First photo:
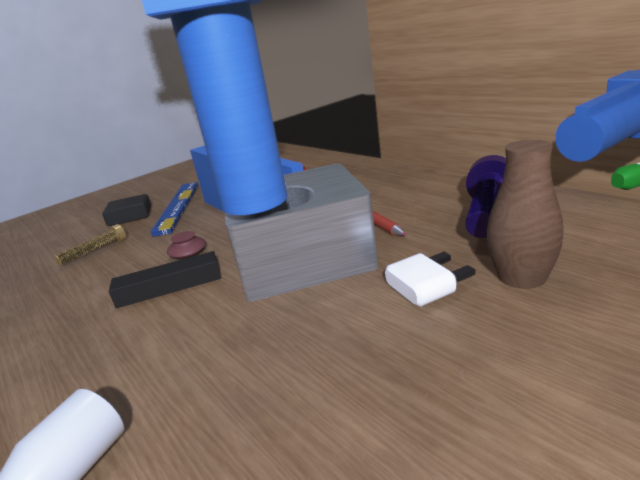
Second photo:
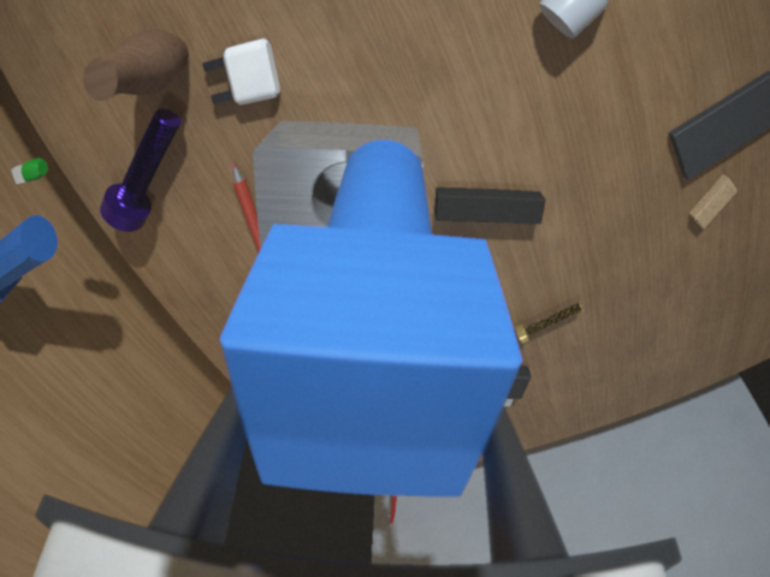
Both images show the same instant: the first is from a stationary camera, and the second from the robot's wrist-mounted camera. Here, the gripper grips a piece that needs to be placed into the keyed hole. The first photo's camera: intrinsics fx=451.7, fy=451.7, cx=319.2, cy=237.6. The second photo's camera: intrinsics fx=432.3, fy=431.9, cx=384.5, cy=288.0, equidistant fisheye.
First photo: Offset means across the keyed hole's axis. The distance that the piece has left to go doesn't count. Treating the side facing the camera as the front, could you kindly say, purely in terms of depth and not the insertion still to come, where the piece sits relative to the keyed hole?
In front of it
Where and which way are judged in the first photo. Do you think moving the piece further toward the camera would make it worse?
Yes
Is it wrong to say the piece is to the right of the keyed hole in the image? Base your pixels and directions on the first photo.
Yes
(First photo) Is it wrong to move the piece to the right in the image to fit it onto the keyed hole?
No
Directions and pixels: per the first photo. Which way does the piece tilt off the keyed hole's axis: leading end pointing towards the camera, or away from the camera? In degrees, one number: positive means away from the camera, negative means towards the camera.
0
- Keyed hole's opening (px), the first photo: (280, 198)
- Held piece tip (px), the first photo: (254, 201)
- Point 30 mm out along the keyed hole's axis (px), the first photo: (271, 153)
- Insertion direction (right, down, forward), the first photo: [0.15, 0.89, 0.44]
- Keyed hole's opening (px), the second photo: (350, 200)
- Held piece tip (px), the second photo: (383, 177)
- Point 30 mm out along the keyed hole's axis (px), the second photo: (344, 226)
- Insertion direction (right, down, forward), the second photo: [0.03, -0.60, 0.80]
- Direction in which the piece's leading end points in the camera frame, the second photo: [0.03, -0.60, 0.80]
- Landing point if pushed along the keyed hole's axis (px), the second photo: (384, 171)
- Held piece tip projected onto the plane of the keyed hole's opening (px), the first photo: (257, 213)
